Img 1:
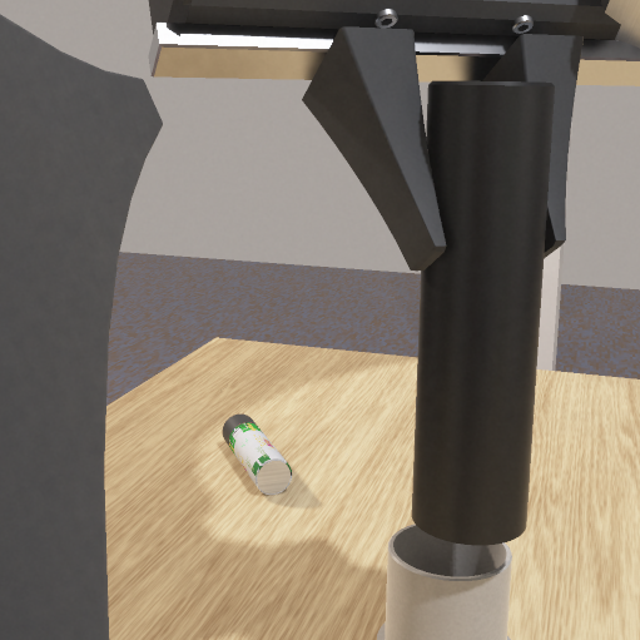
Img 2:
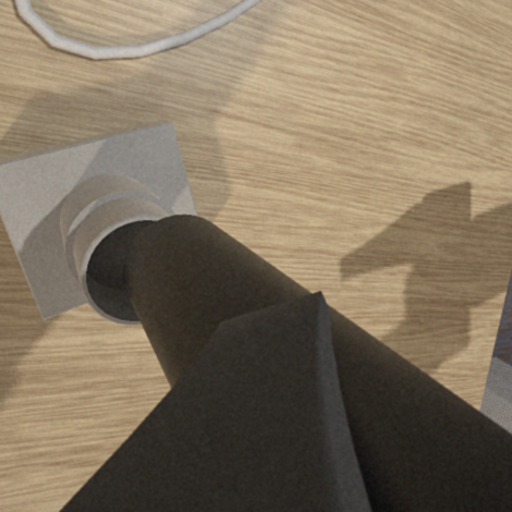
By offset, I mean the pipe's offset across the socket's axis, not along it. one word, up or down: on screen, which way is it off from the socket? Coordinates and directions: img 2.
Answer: up
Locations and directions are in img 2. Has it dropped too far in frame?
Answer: No
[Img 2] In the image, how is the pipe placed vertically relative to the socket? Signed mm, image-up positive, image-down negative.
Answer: +3 mm
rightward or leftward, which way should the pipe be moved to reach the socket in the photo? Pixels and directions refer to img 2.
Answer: leftward
